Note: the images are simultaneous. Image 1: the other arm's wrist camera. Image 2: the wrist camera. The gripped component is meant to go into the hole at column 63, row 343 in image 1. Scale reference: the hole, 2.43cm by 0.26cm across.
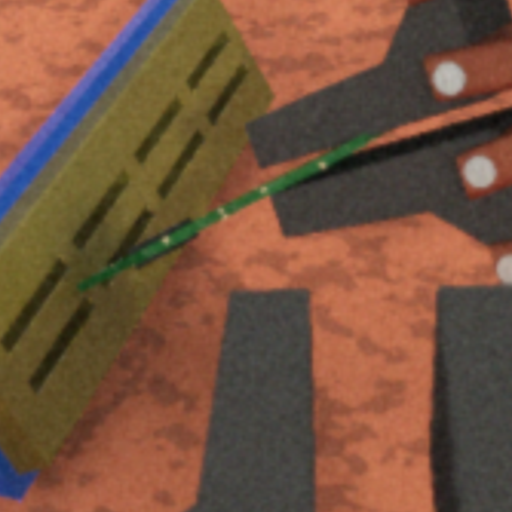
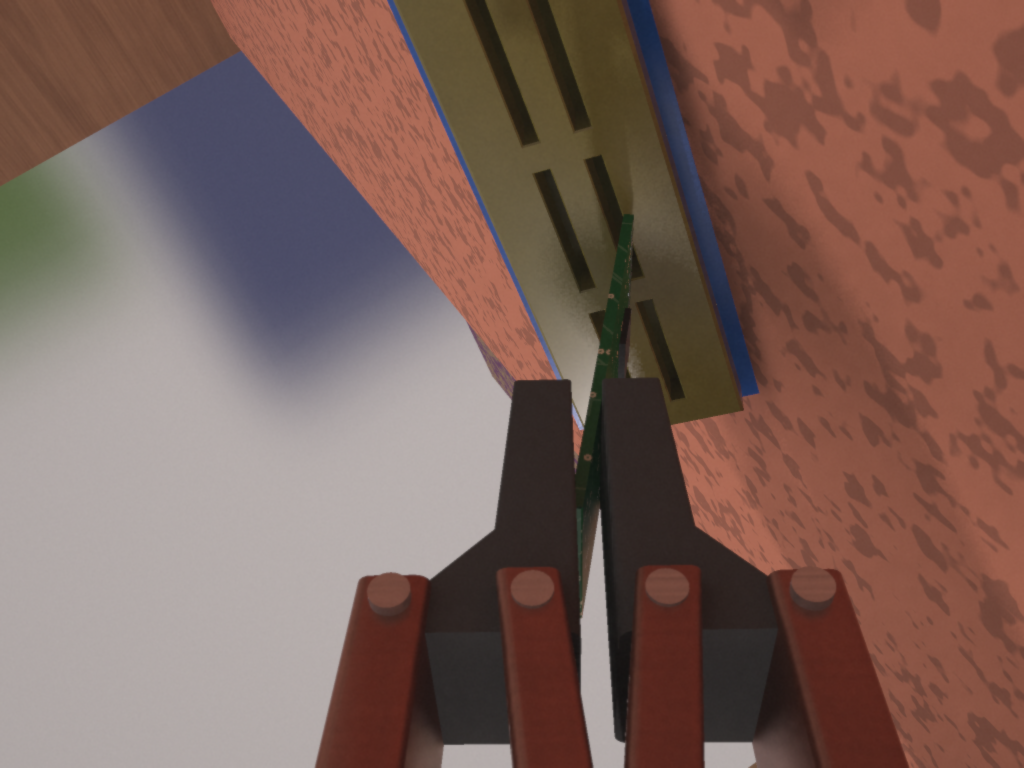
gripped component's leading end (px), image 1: [112, 269]
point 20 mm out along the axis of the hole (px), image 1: [160, 312]
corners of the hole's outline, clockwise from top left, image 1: [87, 295], [95, 307], [37, 394], [28, 382]
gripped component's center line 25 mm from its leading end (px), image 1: [222, 212]
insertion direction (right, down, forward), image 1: [-0.83, 0.26, 0.49]
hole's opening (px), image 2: [661, 352]
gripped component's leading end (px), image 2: [626, 272]
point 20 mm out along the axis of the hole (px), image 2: [667, 435]
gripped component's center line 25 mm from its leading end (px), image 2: [608, 377]
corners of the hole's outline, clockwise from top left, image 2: [636, 303], [651, 299], [685, 398], [671, 401]
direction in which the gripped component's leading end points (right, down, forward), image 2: [0.18, -0.69, 0.70]
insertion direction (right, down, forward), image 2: [0.06, -0.69, 0.72]
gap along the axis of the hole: 2 mm
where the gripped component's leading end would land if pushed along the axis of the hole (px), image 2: [626, 266]
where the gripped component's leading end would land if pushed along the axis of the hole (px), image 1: [106, 271]
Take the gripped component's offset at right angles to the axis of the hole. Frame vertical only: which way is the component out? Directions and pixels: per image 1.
Toward the top
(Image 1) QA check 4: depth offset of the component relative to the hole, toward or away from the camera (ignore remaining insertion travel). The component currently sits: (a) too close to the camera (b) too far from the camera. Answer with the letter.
b
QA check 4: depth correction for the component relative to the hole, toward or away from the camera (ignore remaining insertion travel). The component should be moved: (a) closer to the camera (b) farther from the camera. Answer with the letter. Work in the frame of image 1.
a
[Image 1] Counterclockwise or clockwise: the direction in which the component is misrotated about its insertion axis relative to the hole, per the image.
clockwise
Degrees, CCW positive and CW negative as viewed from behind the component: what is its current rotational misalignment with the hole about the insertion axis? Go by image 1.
-17°
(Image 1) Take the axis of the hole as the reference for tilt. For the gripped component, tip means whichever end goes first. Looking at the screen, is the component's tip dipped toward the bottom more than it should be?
Yes
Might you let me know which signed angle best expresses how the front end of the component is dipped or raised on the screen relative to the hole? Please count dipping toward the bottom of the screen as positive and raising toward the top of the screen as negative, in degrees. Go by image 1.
+7°
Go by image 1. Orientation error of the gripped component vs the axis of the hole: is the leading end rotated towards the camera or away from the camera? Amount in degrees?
2 degrees away
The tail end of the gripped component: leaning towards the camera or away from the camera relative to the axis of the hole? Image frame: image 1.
towards
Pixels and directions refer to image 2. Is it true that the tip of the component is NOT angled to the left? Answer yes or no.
yes
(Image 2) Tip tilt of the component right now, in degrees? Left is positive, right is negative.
-7°
